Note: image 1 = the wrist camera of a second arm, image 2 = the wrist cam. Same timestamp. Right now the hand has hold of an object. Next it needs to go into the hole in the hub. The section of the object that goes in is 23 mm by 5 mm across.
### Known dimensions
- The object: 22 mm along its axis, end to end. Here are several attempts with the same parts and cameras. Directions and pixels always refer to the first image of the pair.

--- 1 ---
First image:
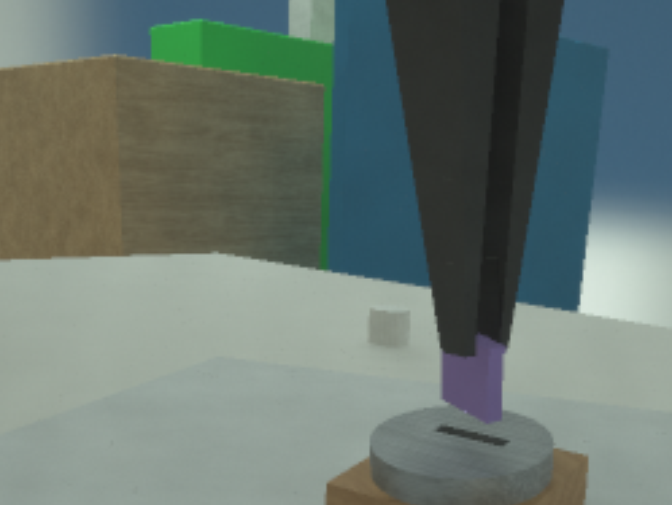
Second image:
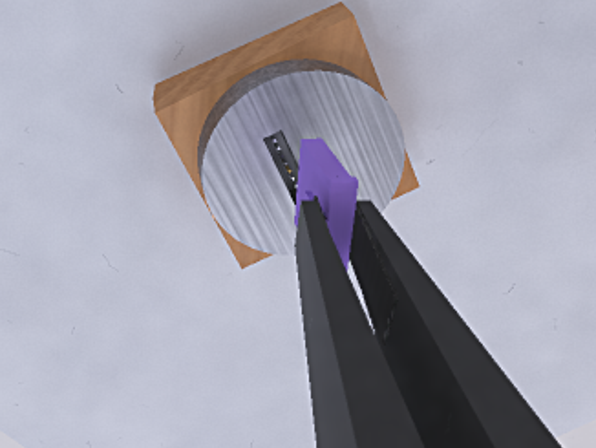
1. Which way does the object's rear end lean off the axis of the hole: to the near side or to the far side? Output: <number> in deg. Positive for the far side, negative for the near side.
0

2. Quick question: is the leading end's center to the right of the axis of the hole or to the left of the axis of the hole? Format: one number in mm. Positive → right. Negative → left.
-0.4

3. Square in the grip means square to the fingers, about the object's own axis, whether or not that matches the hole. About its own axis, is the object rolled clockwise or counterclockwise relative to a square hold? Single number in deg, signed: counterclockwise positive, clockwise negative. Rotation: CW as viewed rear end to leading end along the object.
0

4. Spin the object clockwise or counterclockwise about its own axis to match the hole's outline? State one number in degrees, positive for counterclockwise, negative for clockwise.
26

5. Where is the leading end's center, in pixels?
(470,410)

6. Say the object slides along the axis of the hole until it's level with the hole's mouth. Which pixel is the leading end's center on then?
(470,438)

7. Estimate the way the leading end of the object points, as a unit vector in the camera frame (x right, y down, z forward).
[0.03, 0.92, 0.39]

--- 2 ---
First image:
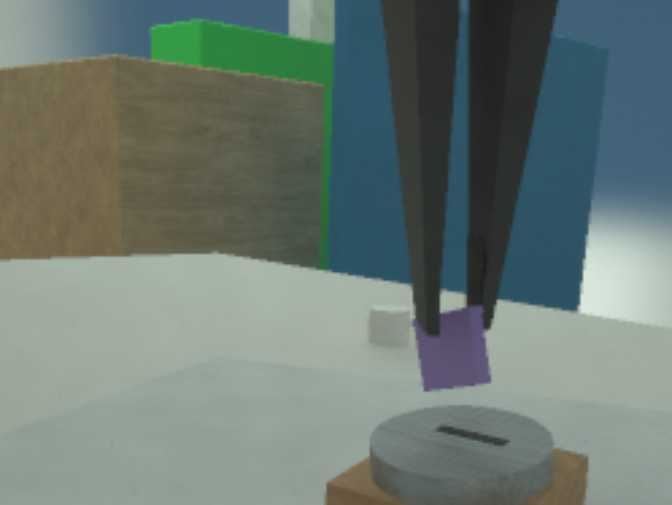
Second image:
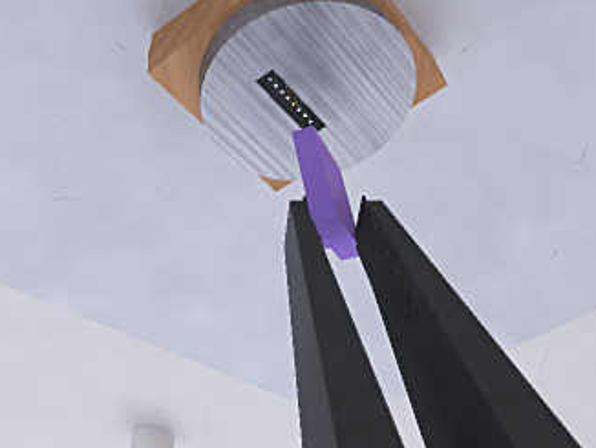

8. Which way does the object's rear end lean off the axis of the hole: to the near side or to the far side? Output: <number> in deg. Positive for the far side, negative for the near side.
18

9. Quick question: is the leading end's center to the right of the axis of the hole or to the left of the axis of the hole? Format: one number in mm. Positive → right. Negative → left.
-4.4

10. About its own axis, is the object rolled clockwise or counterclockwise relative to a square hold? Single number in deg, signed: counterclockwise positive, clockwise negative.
28

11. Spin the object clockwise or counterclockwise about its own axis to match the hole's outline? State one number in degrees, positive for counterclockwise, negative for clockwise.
13

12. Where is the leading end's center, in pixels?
(456,387)

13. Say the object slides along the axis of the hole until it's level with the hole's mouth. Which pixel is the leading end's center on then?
(456,432)

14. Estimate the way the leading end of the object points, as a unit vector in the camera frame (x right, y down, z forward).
[0.15, 0.99, 0.07]

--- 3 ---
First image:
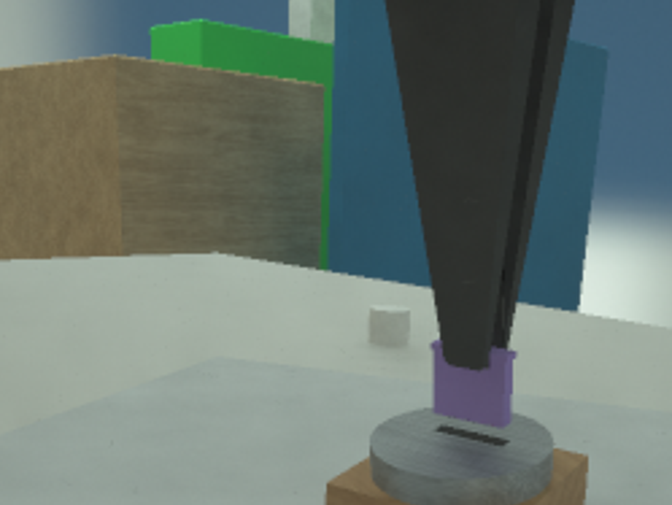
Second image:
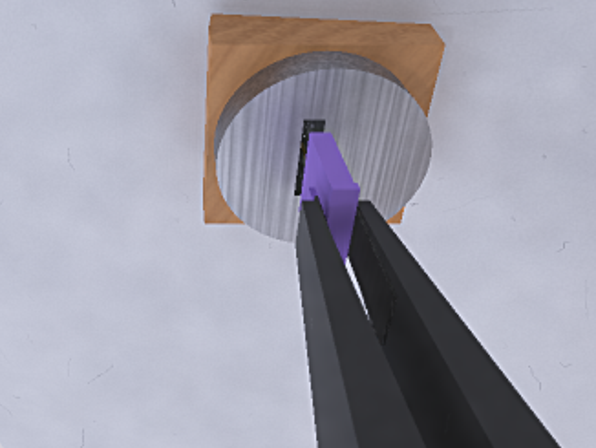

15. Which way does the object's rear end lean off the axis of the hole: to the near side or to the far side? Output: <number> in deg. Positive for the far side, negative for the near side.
0

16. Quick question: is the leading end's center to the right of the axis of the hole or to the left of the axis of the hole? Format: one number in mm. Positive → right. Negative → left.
0.0

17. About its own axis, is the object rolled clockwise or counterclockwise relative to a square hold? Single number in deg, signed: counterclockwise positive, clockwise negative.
0

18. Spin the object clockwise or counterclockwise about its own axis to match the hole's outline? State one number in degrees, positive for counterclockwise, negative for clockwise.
0

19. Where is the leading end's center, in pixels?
(471,418)

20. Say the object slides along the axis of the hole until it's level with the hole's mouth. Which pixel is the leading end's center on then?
(471,435)

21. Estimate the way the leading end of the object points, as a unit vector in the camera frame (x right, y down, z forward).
[0.03, 0.92, 0.39]

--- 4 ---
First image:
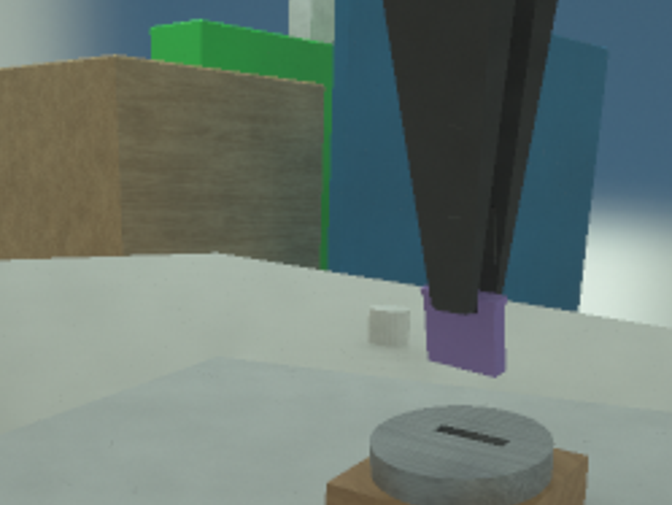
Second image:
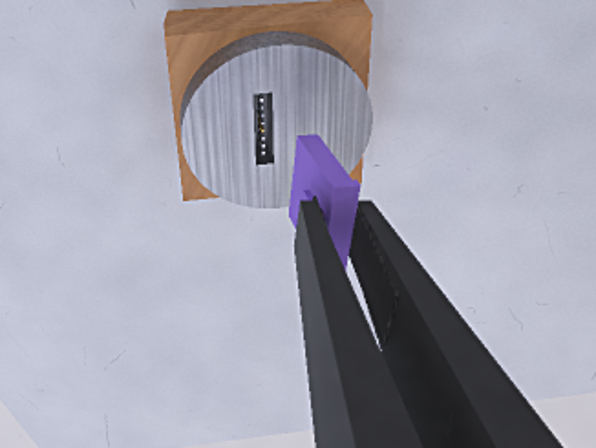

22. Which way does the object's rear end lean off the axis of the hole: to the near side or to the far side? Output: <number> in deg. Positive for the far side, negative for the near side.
-6

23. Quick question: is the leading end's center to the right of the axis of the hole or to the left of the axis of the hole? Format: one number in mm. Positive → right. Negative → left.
-1.8

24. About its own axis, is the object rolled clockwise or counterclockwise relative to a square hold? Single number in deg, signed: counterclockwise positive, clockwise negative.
0

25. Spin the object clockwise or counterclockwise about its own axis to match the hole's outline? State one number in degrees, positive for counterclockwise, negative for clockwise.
6

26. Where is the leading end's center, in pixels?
(465,366)

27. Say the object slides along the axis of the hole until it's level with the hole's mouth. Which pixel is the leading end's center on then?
(465,441)

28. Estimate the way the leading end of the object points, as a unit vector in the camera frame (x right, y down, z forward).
[0.09, 0.87, 0.49]
